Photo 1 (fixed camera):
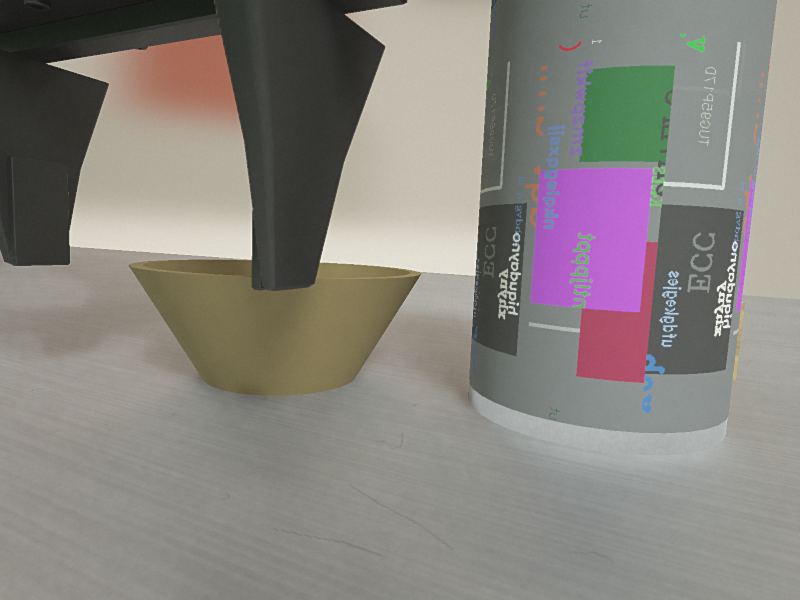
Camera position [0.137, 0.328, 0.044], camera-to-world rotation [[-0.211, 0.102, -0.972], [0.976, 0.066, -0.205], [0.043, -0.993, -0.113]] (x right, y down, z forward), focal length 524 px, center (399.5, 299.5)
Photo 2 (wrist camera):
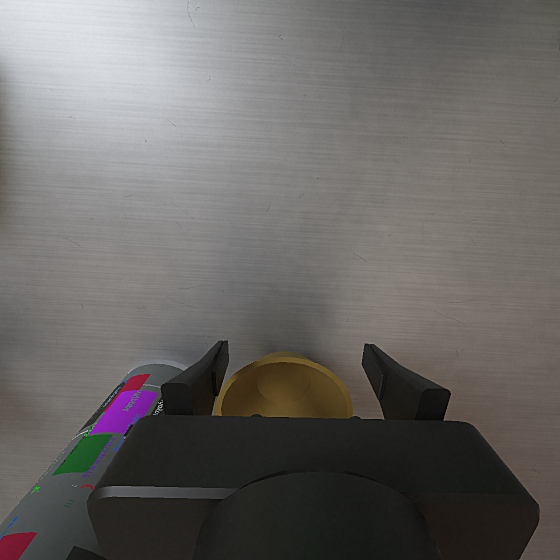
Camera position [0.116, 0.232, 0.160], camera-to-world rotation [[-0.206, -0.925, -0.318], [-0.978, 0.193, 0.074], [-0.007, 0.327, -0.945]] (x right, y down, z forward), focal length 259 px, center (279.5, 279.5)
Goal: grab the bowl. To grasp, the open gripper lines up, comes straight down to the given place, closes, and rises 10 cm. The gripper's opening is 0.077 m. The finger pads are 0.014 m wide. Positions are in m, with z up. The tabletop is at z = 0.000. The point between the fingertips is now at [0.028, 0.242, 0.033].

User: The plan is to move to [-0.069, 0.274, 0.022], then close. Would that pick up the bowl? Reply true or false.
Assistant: false
